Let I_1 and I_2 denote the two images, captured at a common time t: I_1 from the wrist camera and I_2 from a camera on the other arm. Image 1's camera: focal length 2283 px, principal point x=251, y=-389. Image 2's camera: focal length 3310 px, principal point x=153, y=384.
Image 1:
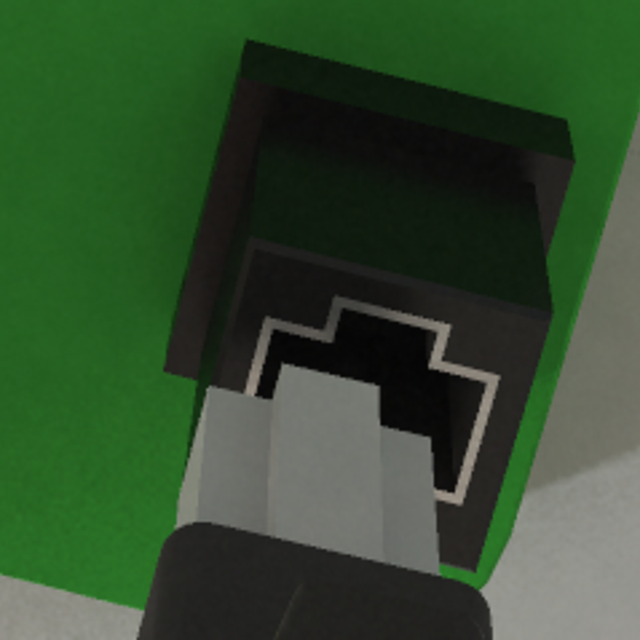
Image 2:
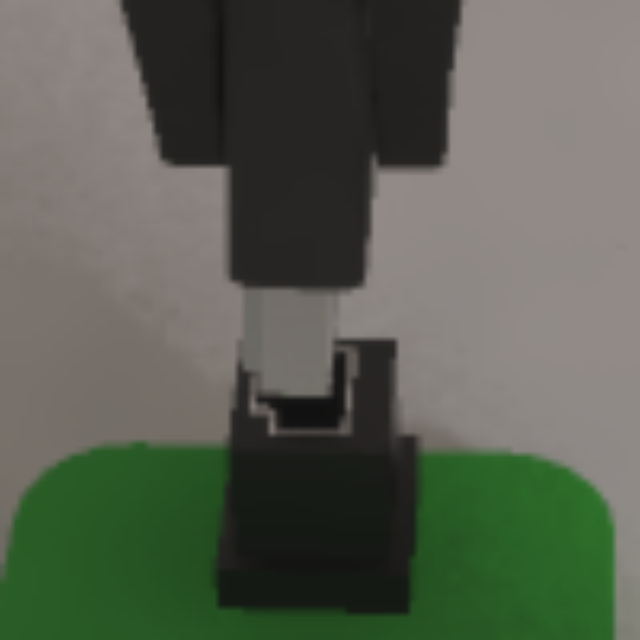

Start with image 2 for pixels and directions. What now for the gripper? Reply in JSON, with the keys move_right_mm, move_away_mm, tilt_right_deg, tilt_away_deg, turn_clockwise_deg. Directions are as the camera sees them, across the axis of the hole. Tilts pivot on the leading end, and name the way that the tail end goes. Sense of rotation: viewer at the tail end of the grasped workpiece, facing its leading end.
{"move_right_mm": 1.0, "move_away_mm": 3.2, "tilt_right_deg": -2, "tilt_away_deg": -1, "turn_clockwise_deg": 0}
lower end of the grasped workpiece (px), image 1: x=304, y=463
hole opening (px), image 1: x=364, y=411
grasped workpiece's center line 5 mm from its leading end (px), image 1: x=302, y=525
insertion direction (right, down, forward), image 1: [0.05, -0.20, 0.98]
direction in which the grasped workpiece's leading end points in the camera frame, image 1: [0.04, -0.25, 0.97]
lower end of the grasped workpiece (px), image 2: x=300, y=359
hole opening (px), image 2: x=312, y=391
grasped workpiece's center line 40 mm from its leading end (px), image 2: x=300, y=34
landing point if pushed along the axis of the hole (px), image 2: x=303, y=413
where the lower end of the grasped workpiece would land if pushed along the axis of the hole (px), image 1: x=308, y=385
